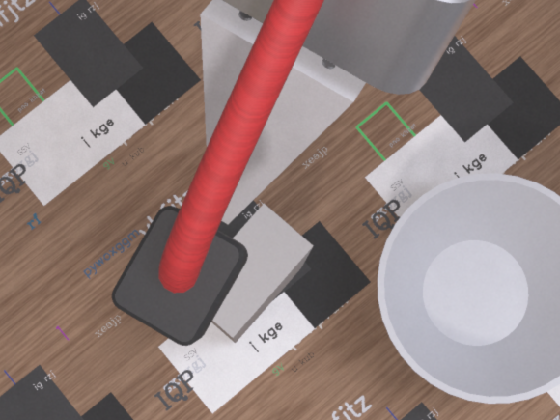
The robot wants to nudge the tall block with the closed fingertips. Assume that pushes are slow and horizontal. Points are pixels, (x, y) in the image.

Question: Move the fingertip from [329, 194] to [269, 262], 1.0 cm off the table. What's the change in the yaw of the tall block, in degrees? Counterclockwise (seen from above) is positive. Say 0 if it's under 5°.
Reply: 0
